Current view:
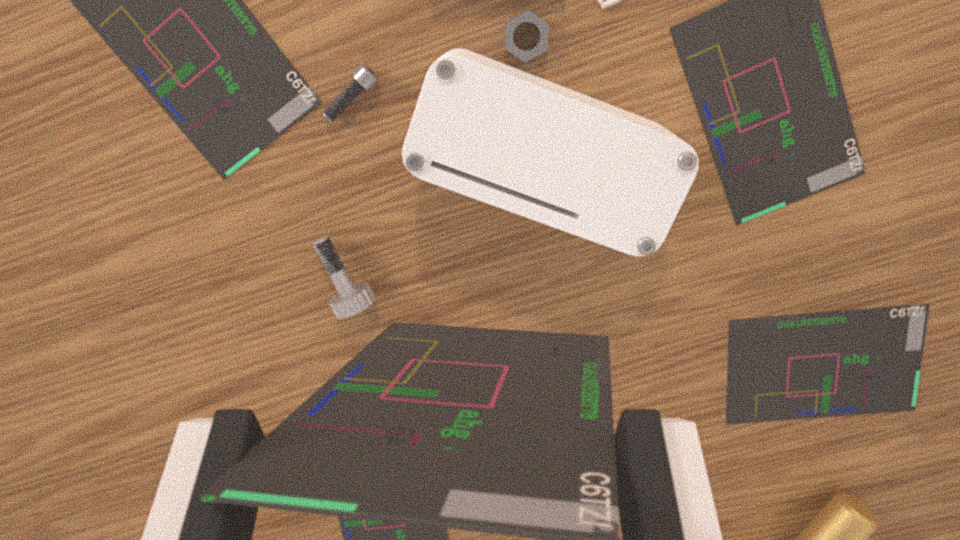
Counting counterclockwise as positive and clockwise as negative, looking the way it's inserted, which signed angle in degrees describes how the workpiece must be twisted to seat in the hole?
-20°
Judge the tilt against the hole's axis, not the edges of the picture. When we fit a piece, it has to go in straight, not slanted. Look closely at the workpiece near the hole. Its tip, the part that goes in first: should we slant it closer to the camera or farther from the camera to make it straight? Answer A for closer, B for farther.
A
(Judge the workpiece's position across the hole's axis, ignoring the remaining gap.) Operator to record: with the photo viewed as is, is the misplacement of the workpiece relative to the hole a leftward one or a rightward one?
Leftward
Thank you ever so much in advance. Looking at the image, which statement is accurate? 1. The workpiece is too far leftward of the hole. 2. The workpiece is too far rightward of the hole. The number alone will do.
1
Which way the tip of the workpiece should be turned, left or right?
It should be turned to the left.
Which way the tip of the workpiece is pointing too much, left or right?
It points too much to the right.
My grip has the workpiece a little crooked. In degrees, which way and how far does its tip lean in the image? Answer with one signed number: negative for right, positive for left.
-8°
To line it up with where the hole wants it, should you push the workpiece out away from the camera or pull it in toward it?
Pull in
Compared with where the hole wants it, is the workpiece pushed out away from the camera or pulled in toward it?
Pushed out
